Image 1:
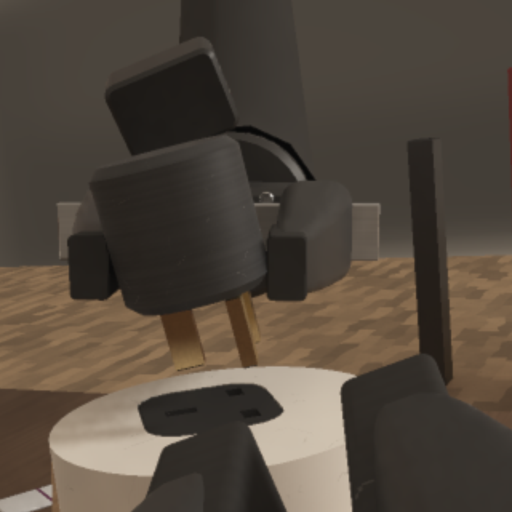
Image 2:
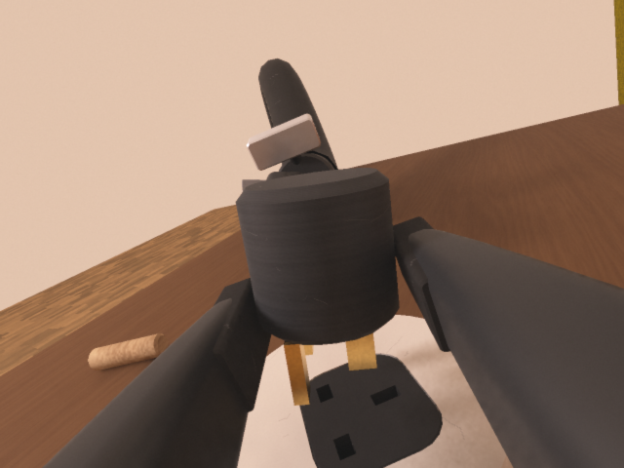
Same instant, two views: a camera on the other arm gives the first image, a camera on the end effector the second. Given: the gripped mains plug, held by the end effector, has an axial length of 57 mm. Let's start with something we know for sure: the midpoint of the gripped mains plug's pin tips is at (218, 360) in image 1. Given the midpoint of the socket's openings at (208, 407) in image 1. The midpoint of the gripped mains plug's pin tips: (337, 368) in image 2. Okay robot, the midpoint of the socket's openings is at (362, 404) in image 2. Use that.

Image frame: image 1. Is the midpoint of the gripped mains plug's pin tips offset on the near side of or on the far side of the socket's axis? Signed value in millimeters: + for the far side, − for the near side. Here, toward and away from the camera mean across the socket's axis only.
-1.8

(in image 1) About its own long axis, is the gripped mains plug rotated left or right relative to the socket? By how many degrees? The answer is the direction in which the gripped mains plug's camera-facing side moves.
15° left

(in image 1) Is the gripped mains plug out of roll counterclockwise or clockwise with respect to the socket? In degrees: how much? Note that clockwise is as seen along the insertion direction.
15° clockwise

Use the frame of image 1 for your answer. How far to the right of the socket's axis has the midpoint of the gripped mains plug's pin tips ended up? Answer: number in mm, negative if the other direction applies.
4.2

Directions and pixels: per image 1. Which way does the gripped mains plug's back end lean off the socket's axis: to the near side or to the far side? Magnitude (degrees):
1° to the near side

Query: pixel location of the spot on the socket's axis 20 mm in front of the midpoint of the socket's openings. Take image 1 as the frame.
(200, 336)

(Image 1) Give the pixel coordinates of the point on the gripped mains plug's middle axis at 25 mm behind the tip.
(194, 271)

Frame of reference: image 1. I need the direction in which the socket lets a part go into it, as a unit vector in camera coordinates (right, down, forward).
[0.09, 0.97, 0.24]

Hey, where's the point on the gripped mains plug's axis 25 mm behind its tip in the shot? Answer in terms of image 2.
(326, 291)

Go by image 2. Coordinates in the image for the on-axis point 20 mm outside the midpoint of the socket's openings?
(345, 349)

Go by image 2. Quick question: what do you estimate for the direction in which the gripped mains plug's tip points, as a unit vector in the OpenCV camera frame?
[0.14, 0.96, 0.25]

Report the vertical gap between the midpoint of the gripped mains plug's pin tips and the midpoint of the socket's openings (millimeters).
13.3

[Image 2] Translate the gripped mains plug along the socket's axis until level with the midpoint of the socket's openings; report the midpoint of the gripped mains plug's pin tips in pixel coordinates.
(348, 404)

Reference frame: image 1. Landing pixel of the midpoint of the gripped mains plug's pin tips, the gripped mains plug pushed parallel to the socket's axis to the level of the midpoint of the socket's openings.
(223, 407)
